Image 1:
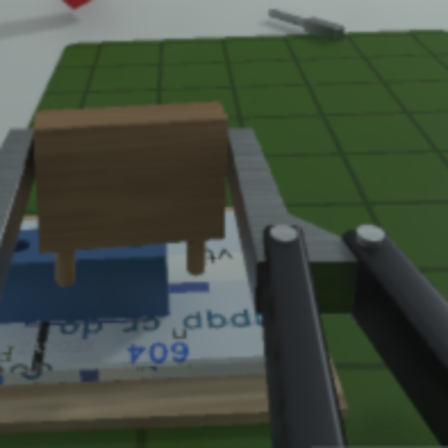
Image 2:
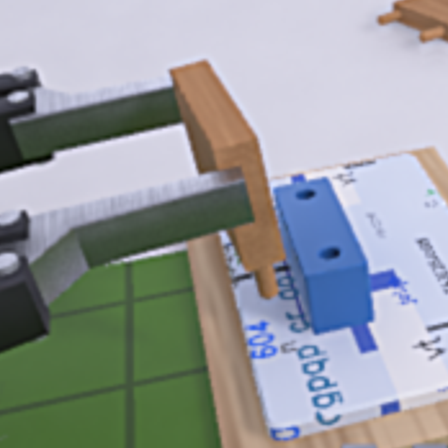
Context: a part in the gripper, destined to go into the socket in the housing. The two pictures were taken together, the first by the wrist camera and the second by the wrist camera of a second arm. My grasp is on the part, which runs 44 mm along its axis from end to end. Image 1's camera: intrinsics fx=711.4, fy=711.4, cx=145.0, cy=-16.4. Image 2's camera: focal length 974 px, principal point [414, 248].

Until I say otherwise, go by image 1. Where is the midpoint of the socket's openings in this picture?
[78, 242]
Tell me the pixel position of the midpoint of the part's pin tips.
[131, 276]
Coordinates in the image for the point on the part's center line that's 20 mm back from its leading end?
[131, 205]
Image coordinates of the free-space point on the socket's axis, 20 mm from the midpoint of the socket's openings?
[72, 176]
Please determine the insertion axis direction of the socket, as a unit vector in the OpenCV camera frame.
[0.05, 0.97, 0.23]
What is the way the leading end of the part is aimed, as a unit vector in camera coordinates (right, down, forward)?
[0.00, 0.96, 0.28]
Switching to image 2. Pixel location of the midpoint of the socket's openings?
[316, 221]
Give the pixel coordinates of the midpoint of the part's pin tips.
[250, 258]
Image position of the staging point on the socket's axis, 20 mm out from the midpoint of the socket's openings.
[306, 154]
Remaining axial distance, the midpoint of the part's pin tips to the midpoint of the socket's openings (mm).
2.6 mm
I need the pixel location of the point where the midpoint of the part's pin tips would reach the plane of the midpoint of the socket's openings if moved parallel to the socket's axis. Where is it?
[252, 267]
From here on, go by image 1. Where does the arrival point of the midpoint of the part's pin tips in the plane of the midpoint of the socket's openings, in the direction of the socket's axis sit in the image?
[132, 285]
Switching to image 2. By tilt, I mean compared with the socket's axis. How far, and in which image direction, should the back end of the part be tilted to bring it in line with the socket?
2° to the right
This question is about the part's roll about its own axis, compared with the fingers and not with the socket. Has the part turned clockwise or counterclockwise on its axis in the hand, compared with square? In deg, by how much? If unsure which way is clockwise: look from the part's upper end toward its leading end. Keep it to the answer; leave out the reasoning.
7° counterclockwise
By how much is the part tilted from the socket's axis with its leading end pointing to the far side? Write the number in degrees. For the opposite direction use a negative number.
+3
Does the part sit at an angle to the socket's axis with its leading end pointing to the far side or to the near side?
Far side
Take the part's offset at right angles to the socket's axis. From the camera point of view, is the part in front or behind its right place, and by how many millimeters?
In front, 16.7 mm
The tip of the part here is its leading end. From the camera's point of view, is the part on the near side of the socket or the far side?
The near side.
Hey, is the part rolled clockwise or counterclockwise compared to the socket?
Counterclockwise
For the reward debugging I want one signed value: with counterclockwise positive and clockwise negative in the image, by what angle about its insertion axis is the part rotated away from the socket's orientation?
7°
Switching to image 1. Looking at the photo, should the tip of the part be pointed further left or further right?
It should be pointed further right.
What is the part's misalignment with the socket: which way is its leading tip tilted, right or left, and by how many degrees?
Left, 3 degrees
